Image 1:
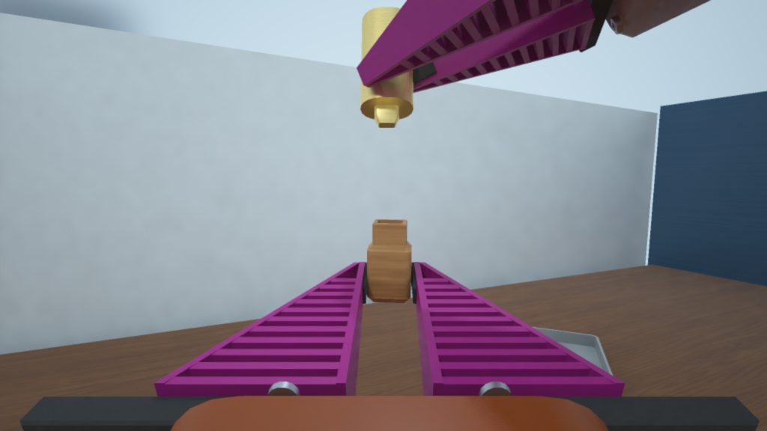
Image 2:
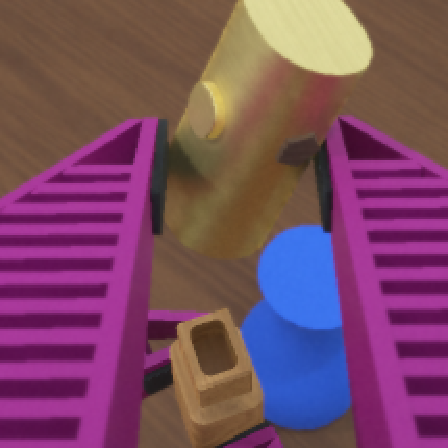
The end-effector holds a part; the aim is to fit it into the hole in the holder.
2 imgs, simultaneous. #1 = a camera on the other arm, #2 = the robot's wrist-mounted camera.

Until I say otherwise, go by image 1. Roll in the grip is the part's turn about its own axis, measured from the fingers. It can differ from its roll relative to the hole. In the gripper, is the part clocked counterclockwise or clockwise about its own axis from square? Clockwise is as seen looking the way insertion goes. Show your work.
Across its tip, its midline runs from x=378, y=125 to x=395, y=125
Square in the fingers, that would run from x=379, y=126 to x=394, y=123
So it's rolled about 24° counterclockwise
Final answer: counterclockwise

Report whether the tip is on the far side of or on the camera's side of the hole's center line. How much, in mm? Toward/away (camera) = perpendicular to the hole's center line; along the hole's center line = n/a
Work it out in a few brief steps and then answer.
Image 1: tip at x=386, y=125, hole at x=390, y=221
Image 2: tip at x=195, y=233, hole at x=213, y=347
Let g be the gap along the axis, d the offset away from image 1's camera, and s the offset to the right in image 1
s ≈ -1.3 mm
In image 1 it looks 27.2 mm out along the axis: 0.98 g + 0.19 d = 27.2
In image 2 it looks -1.0 mm across the axis (right is positive): 0.95 d + 0.3 s = -1.0
Solving: g = 27.9 mm, d = -0.6 mm
Final answer: camera's side, 0.6 mm

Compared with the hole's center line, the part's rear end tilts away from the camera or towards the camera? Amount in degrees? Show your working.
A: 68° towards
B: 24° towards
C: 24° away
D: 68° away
If it were straight, the part would be seen about 93° from end-on
It's seen about 117° from end-on
Its rear end leans 117 - 93 = 24° away from the camera, so its tip points towards the camera
Final answer: C
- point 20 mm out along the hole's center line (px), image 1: x=391, y=153
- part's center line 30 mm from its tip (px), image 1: x=386, y=34
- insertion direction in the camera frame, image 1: [-0.01, 0.98, 0.17]
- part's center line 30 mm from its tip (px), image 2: x=292, y=51
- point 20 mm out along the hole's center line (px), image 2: x=207, y=273
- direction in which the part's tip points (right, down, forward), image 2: [-0.33, 0.76, 0.56]
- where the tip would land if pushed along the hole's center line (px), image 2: x=205, y=340
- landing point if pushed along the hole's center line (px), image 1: x=385, y=221

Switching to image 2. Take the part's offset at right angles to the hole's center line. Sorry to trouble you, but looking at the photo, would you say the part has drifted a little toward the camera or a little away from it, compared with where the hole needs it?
away

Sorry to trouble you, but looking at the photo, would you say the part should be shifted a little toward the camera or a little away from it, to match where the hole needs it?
toward
